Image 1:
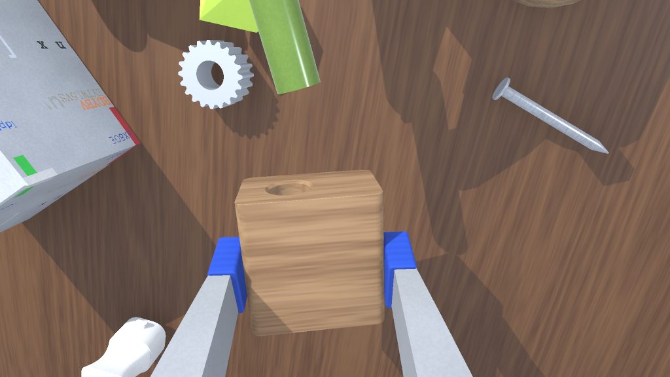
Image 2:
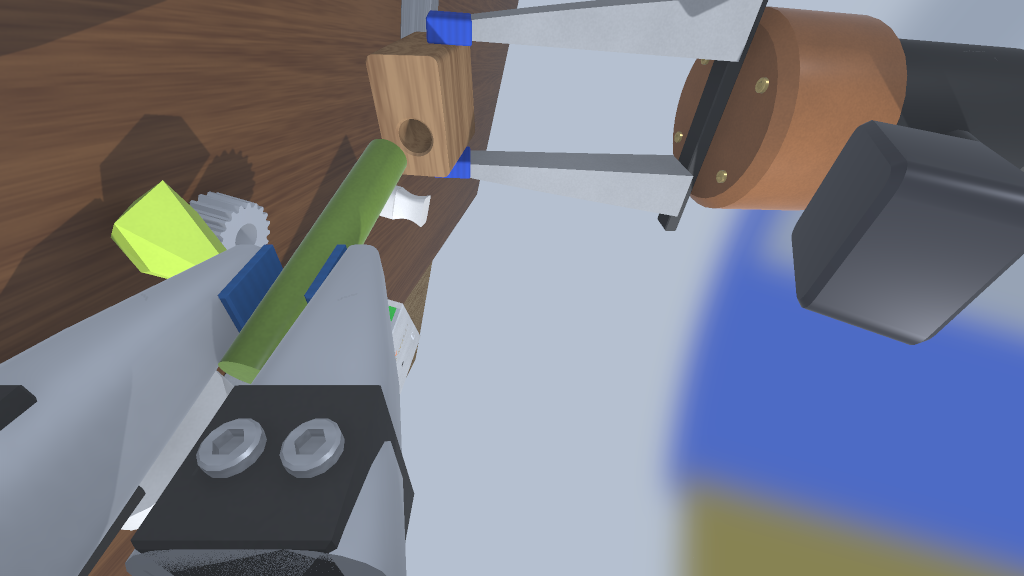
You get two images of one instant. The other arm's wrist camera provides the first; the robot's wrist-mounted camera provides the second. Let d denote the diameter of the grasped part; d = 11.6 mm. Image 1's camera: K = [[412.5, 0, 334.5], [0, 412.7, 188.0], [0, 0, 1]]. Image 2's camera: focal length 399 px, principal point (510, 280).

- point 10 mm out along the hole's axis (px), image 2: (404, 148)
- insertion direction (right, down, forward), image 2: [0.16, -0.64, 0.75]
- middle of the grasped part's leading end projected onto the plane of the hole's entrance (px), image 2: (419, 123)
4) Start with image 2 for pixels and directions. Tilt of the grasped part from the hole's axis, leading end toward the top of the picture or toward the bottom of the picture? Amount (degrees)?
up, 12°
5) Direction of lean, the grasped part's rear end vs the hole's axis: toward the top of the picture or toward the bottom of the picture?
down
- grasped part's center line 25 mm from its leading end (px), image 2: (350, 216)
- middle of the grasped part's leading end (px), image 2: (387, 156)
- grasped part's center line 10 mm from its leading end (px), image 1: (287, 48)
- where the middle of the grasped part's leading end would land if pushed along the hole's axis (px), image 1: (306, 188)
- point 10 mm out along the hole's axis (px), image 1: (286, 153)
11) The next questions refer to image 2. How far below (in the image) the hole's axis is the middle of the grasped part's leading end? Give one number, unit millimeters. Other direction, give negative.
-4.9
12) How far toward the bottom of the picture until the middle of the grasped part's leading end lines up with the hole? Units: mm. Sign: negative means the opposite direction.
4.9
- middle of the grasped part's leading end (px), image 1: (299, 87)
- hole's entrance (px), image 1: (289, 187)
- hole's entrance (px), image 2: (414, 137)
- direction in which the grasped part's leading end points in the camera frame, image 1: [0.26, 0.92, 0.31]
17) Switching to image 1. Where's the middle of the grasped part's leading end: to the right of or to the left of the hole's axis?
right
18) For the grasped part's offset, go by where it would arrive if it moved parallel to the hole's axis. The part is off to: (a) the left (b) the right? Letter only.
b
